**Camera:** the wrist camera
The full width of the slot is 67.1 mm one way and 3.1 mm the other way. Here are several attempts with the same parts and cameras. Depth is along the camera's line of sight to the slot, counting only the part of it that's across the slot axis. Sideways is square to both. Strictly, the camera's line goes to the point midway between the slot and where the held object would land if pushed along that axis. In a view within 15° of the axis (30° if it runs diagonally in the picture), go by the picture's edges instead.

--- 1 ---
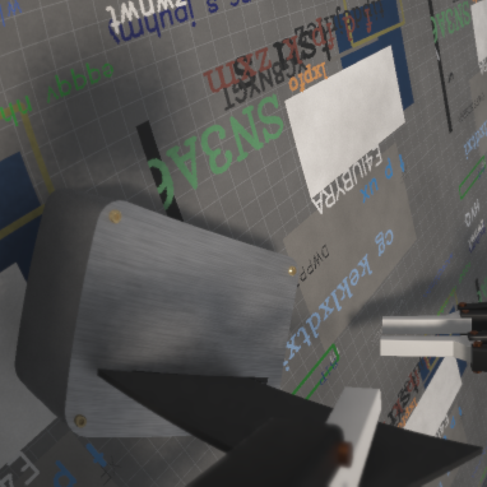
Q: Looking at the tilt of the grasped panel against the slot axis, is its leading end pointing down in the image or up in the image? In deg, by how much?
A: 0.0°
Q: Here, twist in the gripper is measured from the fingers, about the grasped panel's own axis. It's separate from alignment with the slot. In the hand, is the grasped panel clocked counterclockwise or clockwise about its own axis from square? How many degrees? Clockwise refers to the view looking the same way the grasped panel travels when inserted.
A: 22.0° clockwise
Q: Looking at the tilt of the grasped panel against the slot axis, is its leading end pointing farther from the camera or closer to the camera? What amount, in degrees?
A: 0.0°
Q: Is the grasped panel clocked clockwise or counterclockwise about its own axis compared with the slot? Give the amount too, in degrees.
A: 0.7° counterclockwise
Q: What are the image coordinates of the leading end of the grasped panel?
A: [178, 377]

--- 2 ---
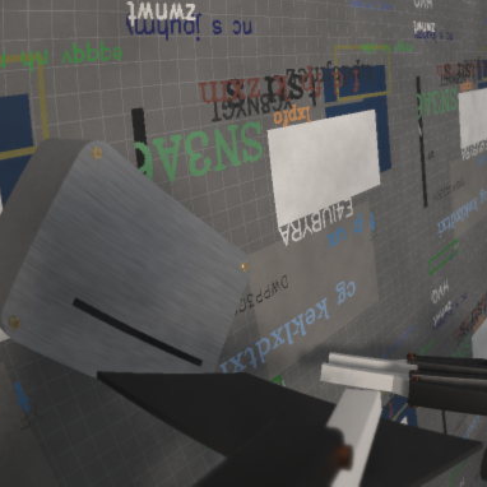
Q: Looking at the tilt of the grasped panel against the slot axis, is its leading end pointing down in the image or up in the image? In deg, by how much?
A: 0.0°
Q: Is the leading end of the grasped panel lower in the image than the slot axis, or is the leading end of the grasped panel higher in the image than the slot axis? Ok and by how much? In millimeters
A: 7.2 mm lower
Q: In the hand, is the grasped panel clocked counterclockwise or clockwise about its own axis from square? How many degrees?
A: 19.8° clockwise
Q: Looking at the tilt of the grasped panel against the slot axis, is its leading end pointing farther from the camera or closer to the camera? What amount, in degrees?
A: 0.0°
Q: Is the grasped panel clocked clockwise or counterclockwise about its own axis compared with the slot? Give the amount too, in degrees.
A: 17.3° counterclockwise
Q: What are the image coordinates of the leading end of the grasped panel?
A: [178, 376]

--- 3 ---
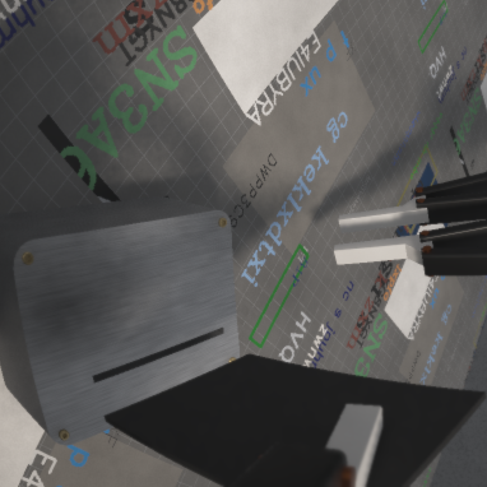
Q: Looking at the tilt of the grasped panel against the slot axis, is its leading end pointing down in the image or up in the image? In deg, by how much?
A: 5.6° down
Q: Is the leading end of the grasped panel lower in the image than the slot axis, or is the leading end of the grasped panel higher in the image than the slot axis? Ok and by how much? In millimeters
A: 7.1 mm lower
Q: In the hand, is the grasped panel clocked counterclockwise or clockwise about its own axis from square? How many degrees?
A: 0.0°
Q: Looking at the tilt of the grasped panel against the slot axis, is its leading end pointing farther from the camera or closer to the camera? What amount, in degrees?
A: 6.7° farther
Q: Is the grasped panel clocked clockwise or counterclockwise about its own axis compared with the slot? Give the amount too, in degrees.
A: 0.0°
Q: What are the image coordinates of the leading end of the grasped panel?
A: [183, 385]

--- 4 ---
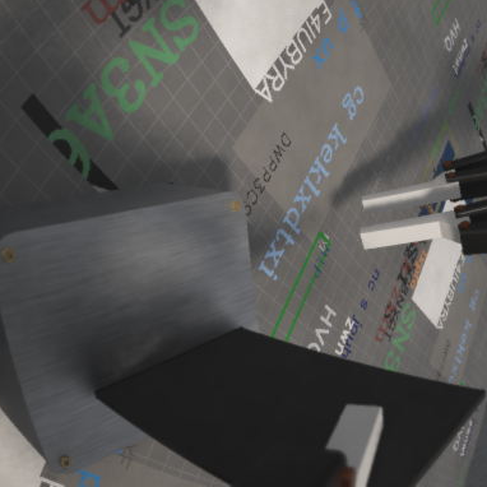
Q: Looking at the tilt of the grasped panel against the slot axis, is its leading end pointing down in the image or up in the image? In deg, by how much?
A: 0.2° up
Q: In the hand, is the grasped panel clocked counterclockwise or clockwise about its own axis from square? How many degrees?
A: 2.4° counterclockwise
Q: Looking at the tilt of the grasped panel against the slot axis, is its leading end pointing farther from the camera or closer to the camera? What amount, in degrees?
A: 0.0°
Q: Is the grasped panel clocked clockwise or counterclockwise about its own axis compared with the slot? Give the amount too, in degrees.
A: 0.0°
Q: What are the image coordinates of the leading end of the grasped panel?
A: [176, 361]

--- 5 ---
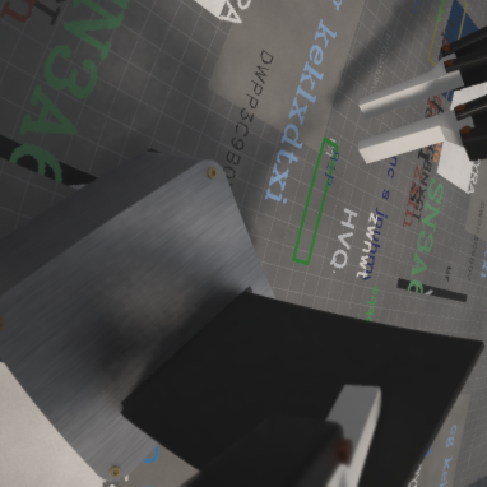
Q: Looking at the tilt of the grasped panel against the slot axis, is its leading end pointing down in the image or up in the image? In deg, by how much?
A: 2.3° down
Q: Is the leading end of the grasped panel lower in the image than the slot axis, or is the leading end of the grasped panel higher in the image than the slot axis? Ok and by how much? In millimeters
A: 2.8 mm lower
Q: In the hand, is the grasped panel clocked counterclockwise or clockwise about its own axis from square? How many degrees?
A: 24.9° counterclockwise
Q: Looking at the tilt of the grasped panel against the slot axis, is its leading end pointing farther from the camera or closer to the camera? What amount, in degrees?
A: 2.5° farther
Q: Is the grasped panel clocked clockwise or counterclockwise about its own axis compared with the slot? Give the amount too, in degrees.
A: 1.4° counterclockwise
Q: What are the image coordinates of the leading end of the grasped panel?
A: [186, 350]

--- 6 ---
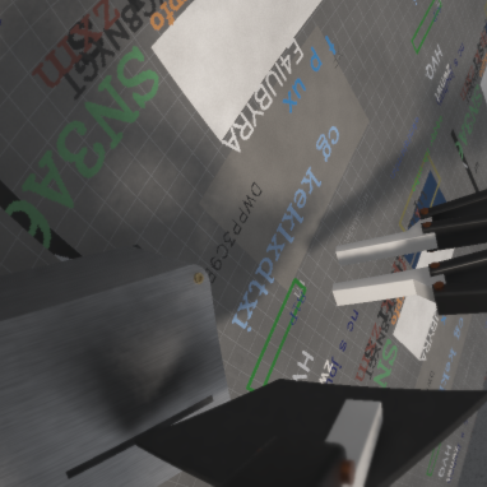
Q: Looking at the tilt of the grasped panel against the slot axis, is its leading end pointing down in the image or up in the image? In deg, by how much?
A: 4.0° down
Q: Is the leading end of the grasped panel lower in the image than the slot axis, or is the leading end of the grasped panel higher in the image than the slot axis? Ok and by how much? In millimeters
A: 20.3 mm higher
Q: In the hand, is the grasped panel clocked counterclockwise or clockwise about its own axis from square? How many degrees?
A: 1.2° counterclockwise
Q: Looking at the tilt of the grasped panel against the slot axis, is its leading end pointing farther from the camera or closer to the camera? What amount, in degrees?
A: 17.1° farther
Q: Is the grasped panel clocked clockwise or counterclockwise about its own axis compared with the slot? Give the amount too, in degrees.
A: 2.2° clockwise
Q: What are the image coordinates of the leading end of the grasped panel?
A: [213, 410]

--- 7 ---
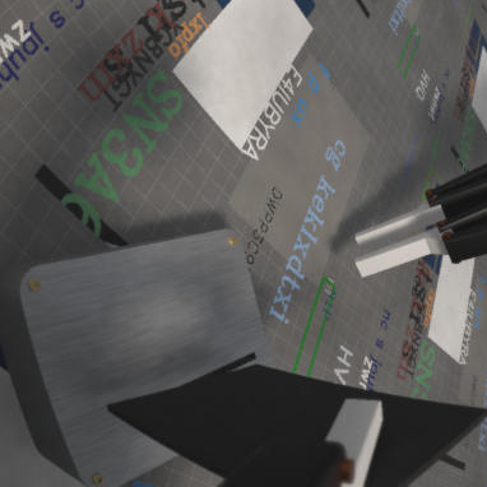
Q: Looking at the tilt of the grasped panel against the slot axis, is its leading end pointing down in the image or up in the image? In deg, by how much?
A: 7.4° up
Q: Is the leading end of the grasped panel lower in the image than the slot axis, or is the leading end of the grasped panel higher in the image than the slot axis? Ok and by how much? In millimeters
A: 1.4 mm lower
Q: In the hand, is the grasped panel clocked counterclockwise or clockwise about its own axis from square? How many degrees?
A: 6.3° clockwise
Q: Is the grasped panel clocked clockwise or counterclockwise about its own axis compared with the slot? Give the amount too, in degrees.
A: 6.7° clockwise
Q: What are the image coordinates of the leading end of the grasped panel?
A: [188, 386]
